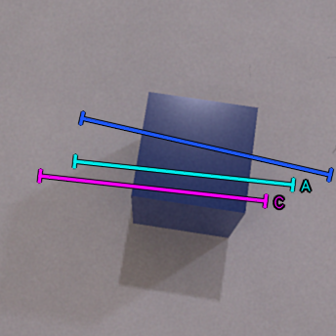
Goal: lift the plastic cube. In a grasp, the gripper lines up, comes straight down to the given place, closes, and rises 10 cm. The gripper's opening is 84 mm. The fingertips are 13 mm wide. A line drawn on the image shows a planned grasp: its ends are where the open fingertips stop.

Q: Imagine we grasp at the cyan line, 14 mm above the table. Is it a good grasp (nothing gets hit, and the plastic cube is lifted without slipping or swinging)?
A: Yes.
